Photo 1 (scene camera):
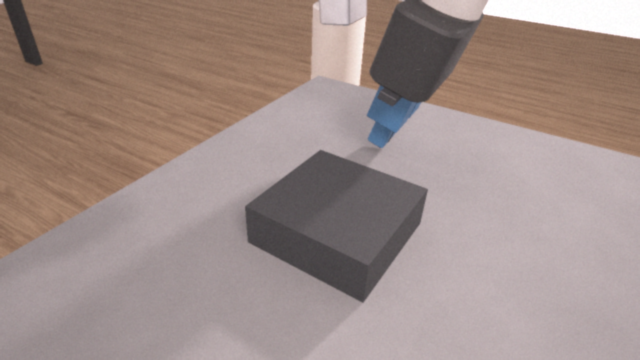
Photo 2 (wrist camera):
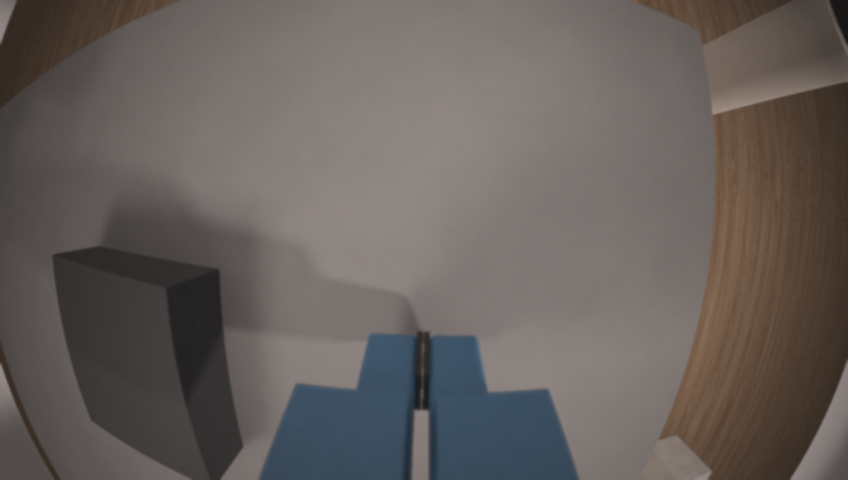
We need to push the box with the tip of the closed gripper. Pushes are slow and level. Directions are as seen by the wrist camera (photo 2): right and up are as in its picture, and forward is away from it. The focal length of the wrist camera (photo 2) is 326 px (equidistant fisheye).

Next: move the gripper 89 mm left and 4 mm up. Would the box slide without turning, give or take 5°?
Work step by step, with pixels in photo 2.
The push goes from [422, 350] to [174, 318].
In photo 2, it goes mostly left.
The center of mass is at [136, 360]. Projected to the push's height, it's at [143, 356].
The push's line passes above the center of mass.
Pushing left, above the center of mass, turns it counterclockwise.
Answer: No
